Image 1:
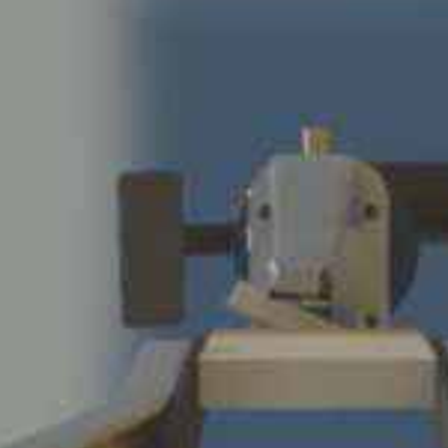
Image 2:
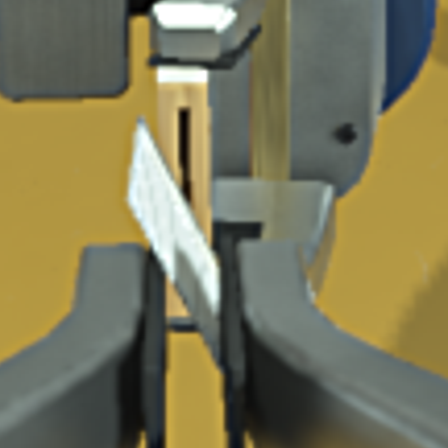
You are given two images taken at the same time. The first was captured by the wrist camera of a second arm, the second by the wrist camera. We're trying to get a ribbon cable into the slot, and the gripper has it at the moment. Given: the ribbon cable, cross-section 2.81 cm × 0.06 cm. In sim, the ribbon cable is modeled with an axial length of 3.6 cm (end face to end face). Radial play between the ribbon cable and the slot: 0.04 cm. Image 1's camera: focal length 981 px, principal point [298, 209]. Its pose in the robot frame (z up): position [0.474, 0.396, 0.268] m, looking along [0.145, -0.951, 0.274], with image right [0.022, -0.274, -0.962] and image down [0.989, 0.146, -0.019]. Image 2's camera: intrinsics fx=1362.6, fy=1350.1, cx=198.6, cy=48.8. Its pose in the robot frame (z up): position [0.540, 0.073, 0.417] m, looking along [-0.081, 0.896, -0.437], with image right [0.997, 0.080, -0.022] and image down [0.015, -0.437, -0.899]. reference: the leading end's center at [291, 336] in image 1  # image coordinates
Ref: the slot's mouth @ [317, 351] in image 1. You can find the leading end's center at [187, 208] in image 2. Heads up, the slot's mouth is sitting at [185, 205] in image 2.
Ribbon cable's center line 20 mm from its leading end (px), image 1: [294, 318]
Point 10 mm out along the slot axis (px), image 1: [317, 340]
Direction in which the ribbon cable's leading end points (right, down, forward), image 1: [-0.02, 0.05, -1.00]
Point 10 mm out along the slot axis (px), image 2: [185, 226]
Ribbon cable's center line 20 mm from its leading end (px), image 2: [188, 259]
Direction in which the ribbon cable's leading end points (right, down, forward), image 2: [-0.01, -0.19, 0.98]
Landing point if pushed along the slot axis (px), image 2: [187, 173]
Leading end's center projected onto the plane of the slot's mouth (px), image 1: [289, 353]

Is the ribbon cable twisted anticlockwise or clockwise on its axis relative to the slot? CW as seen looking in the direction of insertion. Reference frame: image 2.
Anticlockwise

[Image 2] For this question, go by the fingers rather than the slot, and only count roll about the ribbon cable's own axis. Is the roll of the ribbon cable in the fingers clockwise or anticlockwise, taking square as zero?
Anticlockwise

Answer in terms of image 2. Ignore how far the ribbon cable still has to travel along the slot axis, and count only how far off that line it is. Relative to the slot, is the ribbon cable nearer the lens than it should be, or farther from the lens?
Nearer

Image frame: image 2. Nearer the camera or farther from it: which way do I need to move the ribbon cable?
Farther from it.

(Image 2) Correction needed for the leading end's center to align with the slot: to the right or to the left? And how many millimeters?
0 mm

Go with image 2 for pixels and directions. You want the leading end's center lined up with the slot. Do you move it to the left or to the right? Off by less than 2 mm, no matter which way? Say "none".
none

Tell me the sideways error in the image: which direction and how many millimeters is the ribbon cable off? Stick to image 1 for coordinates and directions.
Left, 5 mm
